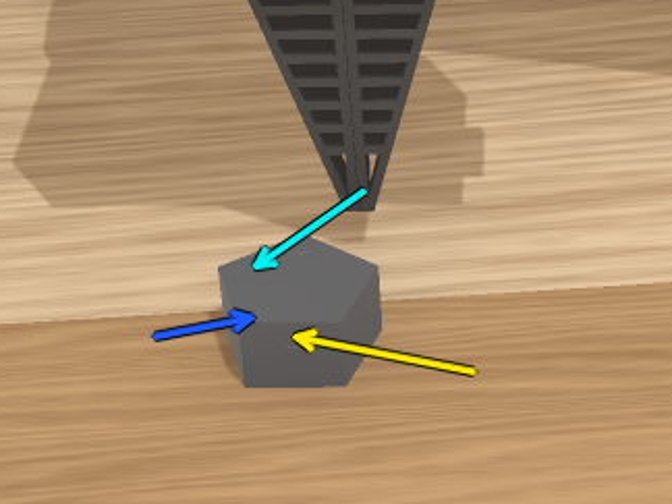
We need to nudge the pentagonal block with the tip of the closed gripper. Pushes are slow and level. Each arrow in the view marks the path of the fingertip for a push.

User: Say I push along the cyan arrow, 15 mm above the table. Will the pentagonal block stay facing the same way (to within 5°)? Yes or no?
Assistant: No
